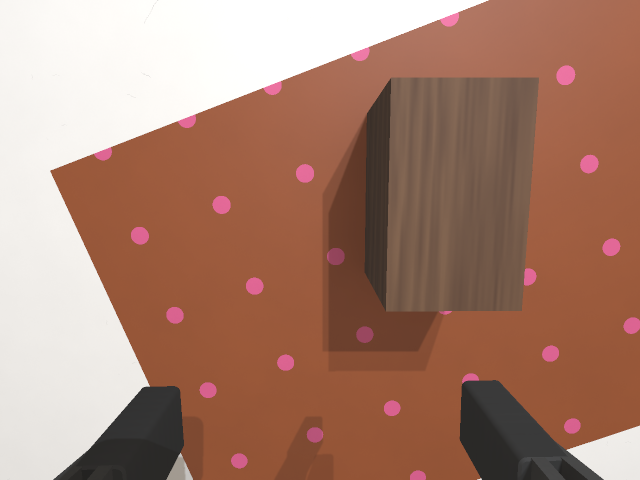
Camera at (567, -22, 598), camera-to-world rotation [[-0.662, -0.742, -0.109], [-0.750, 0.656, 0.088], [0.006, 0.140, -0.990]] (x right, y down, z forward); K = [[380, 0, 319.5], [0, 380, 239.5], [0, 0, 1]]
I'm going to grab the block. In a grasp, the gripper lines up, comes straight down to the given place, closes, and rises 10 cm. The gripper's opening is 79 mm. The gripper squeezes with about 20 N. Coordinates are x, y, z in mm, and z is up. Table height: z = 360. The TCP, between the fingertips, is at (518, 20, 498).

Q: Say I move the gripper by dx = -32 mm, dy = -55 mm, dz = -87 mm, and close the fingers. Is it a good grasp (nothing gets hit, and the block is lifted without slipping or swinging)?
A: Yes.

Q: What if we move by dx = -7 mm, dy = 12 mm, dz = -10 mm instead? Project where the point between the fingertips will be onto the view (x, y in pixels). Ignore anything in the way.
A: (306, 435)
